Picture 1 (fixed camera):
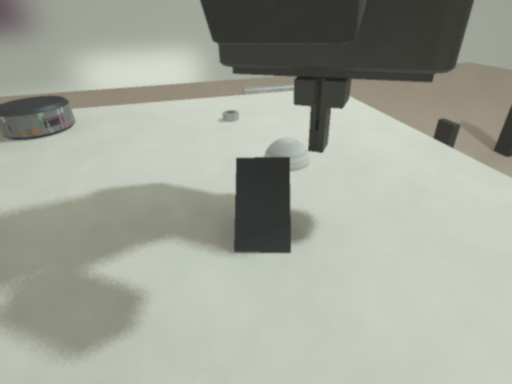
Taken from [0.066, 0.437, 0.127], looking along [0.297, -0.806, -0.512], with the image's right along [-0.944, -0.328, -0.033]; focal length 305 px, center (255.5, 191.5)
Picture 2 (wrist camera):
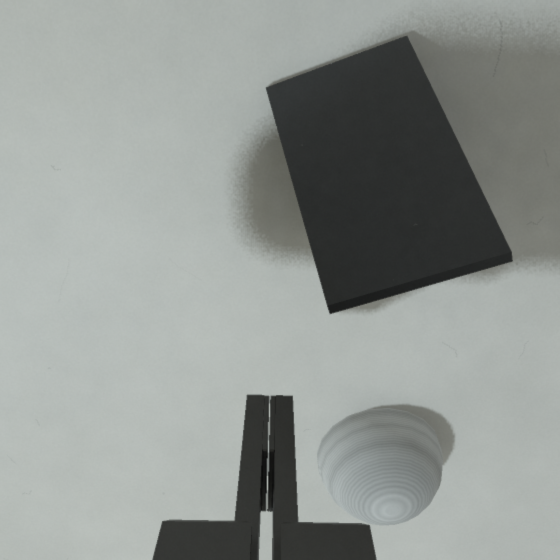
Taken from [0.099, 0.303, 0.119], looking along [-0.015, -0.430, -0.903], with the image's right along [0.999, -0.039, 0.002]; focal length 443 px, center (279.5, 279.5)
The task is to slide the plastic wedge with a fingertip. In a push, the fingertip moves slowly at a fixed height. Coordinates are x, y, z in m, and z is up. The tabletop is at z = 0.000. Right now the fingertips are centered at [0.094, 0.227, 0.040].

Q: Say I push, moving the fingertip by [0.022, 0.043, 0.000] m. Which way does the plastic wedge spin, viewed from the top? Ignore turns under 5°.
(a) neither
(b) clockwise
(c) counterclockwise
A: b

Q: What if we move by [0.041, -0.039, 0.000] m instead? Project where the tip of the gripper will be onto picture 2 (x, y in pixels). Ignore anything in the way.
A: [427, 529]

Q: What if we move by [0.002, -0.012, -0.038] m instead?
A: [278, 366]

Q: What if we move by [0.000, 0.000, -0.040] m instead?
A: [271, 334]

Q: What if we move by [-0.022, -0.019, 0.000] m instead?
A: [186, 484]
